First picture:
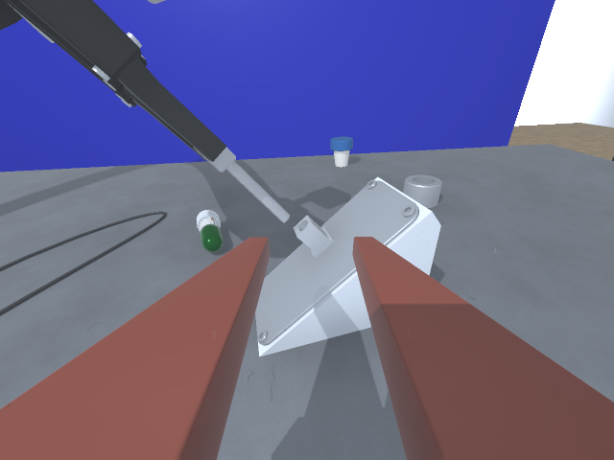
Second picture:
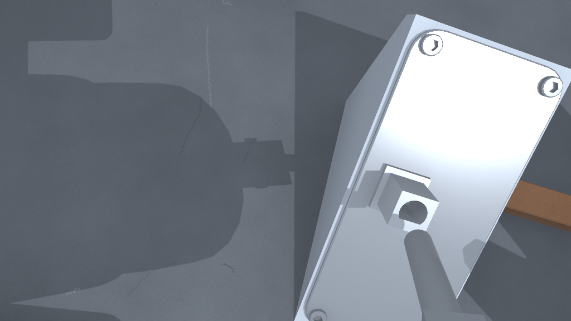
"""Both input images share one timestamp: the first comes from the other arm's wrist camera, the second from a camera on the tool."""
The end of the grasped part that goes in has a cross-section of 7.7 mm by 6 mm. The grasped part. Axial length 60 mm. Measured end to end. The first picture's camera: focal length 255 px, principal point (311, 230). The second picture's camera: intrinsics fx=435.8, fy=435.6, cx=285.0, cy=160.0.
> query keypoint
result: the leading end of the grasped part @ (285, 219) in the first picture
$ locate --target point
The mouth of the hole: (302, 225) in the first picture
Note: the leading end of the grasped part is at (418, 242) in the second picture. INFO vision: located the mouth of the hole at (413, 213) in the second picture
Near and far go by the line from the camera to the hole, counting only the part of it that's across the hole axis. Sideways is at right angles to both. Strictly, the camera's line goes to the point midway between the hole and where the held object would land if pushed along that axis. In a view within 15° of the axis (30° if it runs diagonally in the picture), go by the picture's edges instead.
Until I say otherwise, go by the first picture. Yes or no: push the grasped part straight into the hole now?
No. Tilt the grasped part's tail end 3 degrees down in the image and 9 degrees towards the camera, pivoting on its leading end. Twist it 18 degrees clockwise, as seen from its tail end. Move the grasped part 4 mm up in the image and 1 mm towards the camera. Then push it straight in.
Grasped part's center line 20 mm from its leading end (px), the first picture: (259, 195)
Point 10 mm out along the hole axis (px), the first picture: (291, 215)
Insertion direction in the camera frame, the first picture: [0.64, 0.57, 0.52]
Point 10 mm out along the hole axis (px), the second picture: (422, 228)
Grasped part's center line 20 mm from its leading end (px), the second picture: (429, 277)
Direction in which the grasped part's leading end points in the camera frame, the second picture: [0.15, -0.24, 0.96]
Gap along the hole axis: 11 mm
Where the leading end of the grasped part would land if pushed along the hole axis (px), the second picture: (408, 225)
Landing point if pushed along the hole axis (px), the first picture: (297, 230)
